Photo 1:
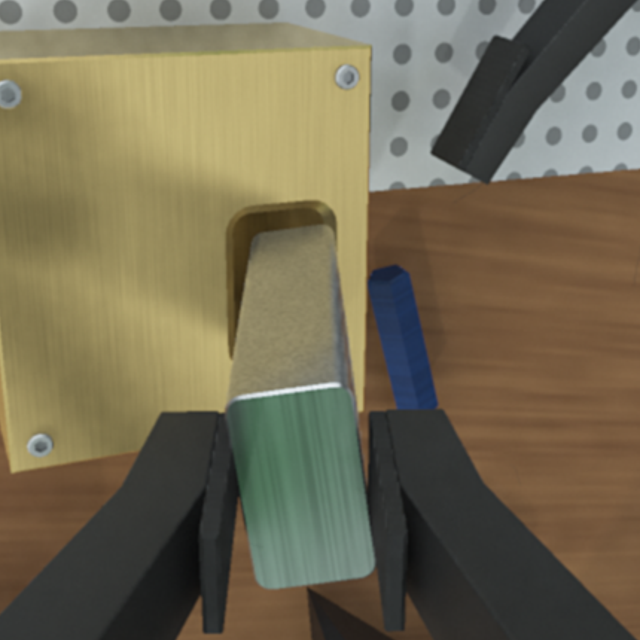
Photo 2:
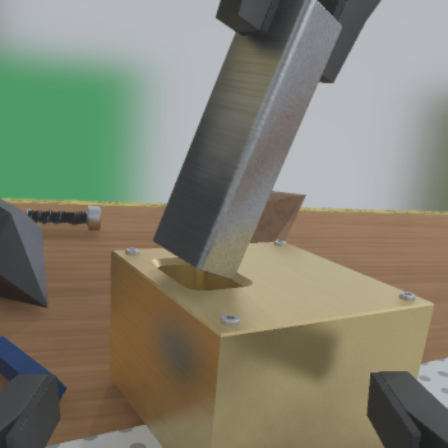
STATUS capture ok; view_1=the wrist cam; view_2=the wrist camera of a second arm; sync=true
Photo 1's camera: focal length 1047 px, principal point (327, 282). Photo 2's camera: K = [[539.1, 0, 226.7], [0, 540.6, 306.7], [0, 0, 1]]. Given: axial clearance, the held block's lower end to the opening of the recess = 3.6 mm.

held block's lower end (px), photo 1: (301, 295)
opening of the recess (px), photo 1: (282, 287)
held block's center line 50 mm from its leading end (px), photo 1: (302, 404)
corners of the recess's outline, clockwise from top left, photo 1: (235, 217), (327, 208), (326, 352), (238, 365)
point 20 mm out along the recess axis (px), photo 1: (320, 322)
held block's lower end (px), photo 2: (191, 260)
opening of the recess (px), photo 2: (199, 271)
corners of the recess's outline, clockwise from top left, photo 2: (152, 260), (203, 257), (250, 283), (194, 289)
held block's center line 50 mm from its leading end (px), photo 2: (257, 100)
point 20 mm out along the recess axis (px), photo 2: (204, 206)
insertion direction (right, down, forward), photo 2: [-0.08, 0.94, 0.34]
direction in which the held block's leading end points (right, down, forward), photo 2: [-0.39, 0.90, 0.17]
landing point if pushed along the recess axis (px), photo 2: (191, 271)
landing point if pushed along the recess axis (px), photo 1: (295, 290)
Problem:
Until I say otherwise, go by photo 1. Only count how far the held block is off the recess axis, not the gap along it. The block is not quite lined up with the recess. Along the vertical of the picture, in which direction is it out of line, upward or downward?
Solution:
Downward
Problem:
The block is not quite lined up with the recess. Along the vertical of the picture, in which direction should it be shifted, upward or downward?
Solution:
Upward
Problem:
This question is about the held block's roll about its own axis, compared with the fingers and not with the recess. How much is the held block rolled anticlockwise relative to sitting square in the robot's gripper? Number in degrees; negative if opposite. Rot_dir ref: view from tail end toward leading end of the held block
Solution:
8
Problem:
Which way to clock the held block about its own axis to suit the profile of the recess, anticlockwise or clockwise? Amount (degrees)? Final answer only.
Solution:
clockwise, 8°
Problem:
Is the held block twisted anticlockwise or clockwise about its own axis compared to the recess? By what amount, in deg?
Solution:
anticlockwise, 8°
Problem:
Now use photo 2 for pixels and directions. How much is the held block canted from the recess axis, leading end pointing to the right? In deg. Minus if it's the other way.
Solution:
-19
